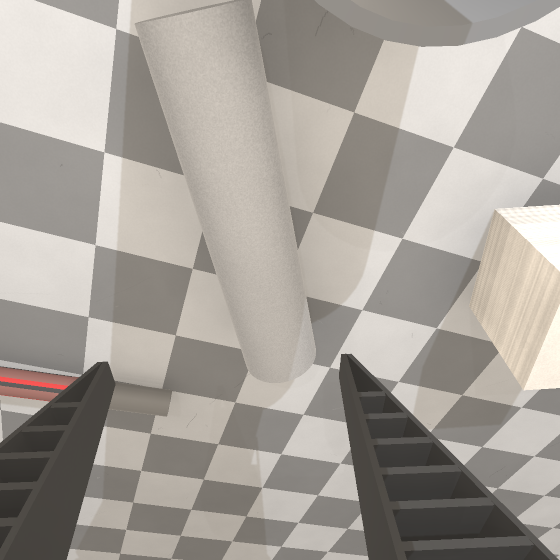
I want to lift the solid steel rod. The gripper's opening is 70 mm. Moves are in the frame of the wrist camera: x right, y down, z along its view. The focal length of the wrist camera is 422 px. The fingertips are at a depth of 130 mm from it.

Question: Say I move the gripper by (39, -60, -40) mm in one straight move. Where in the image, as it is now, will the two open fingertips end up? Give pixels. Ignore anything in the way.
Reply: (222, 129) and (550, 123)

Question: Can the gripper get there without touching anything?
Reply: Yes

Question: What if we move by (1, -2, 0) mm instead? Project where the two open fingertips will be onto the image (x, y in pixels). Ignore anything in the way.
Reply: (116, 367) and (343, 359)

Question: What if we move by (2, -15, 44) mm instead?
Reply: (158, 312) and (328, 307)
